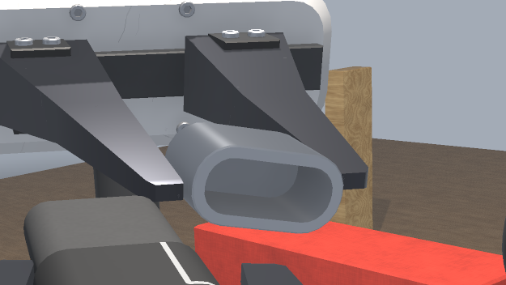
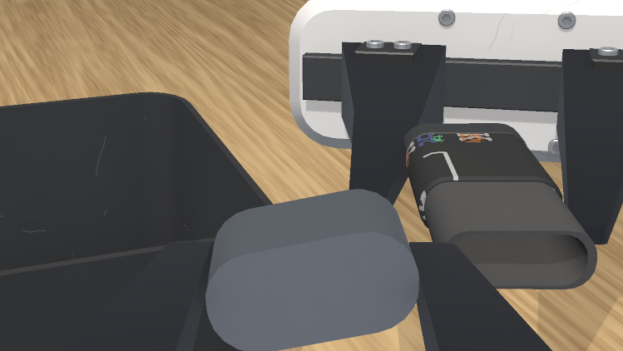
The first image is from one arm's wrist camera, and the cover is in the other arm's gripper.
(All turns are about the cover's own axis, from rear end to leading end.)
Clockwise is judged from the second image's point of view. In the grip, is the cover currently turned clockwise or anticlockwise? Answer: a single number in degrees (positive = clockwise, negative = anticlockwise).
-11
